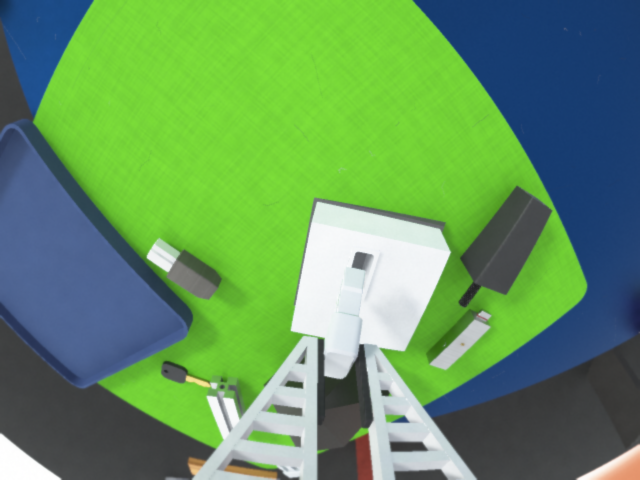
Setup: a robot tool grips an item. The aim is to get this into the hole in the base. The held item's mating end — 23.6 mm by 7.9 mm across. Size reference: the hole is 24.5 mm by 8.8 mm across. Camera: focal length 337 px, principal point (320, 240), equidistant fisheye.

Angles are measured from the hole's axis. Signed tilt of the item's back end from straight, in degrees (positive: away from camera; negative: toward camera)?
+19°
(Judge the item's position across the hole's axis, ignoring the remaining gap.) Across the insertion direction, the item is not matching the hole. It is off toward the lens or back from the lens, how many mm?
Toward the lens, 6.7 mm.
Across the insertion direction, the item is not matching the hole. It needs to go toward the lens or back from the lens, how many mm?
Back from the lens, 6.7 mm.
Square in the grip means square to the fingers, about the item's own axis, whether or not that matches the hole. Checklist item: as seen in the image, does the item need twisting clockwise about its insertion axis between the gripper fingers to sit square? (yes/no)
Yes
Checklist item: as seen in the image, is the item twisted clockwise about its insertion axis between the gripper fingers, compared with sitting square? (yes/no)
No
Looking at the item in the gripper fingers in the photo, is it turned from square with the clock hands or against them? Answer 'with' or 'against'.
against
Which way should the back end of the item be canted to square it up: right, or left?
It should be canted right.
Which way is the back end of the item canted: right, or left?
It's canted left.
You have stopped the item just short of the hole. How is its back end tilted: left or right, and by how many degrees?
Left, 7°
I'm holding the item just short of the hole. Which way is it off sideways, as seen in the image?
Left.
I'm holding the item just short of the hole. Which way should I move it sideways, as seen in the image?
Right.
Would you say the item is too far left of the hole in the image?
Yes
